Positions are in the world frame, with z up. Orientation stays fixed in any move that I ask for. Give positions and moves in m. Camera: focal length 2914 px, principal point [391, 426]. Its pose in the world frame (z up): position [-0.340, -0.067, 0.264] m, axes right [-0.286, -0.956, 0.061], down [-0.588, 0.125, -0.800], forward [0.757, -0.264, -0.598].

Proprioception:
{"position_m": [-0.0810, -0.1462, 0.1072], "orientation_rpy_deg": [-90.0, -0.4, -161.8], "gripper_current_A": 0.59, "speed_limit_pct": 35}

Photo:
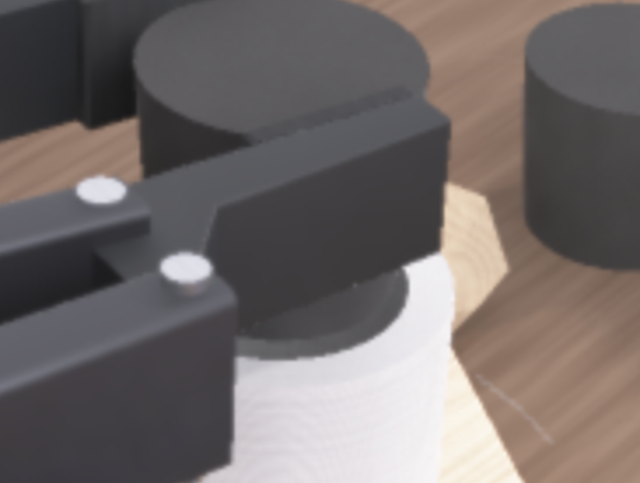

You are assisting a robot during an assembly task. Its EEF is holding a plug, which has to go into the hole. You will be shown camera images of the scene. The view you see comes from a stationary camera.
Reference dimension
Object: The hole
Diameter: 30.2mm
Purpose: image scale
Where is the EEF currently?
[-0.0810, -0.1462, 0.1072]
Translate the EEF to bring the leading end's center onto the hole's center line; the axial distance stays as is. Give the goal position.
[-0.0810, -0.1462, 0.1072]
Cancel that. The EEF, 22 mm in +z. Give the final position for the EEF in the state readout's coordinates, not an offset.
[-0.0810, -0.1462, 0.1292]
